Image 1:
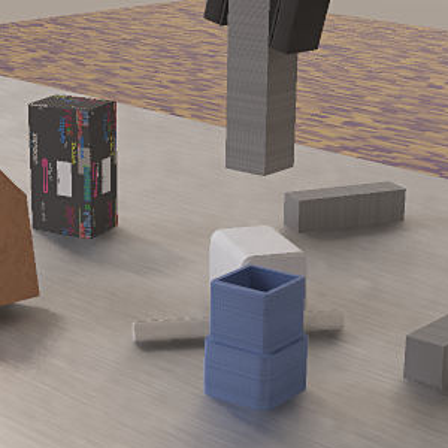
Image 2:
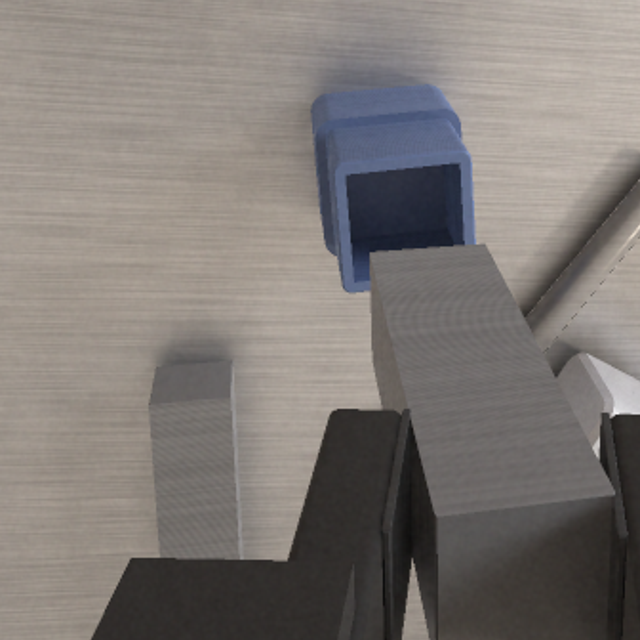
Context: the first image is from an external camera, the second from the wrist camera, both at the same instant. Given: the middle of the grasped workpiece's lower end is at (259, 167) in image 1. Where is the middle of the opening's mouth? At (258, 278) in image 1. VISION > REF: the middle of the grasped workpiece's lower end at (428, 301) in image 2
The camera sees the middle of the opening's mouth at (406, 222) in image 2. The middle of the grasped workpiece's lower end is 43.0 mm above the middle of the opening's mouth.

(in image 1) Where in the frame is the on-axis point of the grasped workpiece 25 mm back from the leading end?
(261, 97)

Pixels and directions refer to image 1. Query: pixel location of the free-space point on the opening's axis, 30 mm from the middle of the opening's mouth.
(260, 200)

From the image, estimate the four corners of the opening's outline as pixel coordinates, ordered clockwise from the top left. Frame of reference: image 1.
(217, 280), (250, 266), (298, 277), (265, 292)

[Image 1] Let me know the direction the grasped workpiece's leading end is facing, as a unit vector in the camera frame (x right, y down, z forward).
[-0.01, 0.93, 0.38]

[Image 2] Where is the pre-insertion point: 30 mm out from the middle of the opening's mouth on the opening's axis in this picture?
(430, 288)

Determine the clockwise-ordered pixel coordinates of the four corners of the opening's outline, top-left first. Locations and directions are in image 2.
(345, 174), (460, 162), (465, 268), (354, 282)

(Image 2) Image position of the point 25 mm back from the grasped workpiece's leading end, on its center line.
(456, 384)

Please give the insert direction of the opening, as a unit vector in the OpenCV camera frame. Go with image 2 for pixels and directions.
[-0.20, -0.25, 0.95]

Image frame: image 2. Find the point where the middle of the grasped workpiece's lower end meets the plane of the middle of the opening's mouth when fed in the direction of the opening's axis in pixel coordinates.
(394, 203)

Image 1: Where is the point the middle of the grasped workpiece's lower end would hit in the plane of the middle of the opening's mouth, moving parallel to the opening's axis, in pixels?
(256, 282)

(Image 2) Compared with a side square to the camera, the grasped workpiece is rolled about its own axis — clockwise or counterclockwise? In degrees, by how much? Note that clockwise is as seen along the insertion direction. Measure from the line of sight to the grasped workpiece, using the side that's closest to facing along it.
16.8° clockwise

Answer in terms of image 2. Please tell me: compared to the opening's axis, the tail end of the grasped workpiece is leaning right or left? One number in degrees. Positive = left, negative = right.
0.0

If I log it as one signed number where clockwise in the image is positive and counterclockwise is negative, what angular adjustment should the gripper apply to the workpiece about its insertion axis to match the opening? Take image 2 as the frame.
-2.8°

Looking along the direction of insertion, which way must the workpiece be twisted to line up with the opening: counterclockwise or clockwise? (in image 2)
counterclockwise

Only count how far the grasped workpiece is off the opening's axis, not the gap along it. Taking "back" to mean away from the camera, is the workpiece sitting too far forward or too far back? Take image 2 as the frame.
too far forward

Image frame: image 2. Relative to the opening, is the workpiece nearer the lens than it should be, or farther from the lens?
Nearer

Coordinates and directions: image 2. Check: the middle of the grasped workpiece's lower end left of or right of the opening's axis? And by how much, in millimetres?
1.0 mm left

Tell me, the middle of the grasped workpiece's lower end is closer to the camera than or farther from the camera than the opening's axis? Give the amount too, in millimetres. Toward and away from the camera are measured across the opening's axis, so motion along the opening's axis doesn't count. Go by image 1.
4.6 mm closer

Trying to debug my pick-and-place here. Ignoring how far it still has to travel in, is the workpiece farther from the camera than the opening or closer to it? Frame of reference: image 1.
Closer
